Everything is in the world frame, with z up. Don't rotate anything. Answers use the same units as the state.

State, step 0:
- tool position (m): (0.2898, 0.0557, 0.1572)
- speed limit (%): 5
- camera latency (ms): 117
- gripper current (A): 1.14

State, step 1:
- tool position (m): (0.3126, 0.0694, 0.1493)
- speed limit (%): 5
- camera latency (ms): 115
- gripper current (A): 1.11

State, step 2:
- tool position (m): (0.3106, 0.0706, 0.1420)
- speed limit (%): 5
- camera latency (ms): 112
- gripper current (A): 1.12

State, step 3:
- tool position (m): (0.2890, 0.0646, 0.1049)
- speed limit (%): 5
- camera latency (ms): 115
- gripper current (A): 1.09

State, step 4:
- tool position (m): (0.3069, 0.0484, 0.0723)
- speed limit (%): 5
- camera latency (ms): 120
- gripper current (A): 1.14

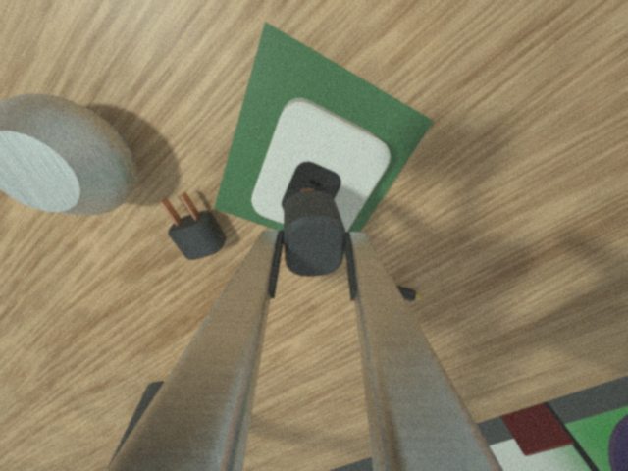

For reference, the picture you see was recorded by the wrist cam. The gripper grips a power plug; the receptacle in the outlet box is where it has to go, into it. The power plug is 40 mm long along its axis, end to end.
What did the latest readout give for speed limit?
5%
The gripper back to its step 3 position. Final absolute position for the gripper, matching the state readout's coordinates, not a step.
(0.2890, 0.0646, 0.1049)
